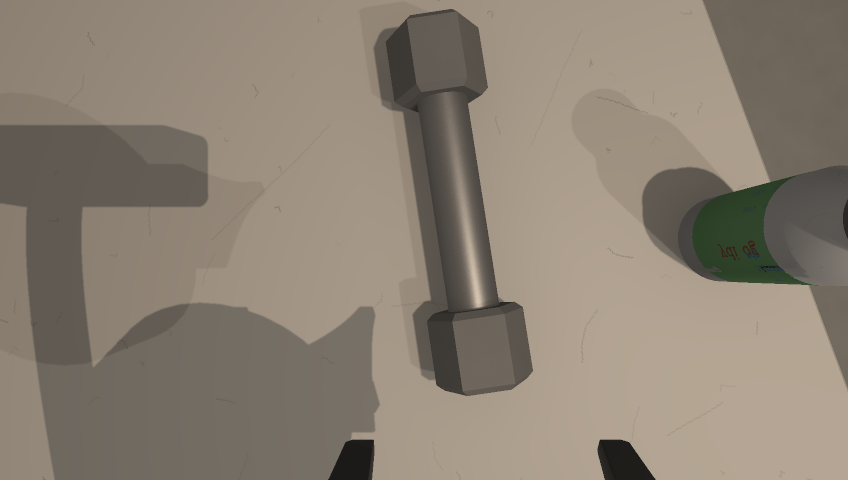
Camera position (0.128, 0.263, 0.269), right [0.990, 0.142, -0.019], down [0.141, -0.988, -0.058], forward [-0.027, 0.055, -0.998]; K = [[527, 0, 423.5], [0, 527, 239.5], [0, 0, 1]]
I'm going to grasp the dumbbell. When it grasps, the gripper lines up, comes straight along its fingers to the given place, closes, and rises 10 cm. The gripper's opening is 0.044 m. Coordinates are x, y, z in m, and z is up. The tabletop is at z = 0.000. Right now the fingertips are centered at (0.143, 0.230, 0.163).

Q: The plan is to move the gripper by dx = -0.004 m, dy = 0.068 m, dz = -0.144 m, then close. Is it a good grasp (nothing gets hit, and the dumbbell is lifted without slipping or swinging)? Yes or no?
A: Yes

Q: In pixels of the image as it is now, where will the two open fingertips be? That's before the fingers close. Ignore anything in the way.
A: (421, 200) and (513, 199)

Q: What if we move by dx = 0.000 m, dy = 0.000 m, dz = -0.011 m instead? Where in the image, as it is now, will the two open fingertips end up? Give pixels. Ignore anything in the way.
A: (380, 427) and (582, 427)

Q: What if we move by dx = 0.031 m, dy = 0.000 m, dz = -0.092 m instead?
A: (485, 375) and (605, 375)

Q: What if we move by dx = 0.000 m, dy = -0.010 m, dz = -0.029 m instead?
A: (381, 447) and (557, 447)
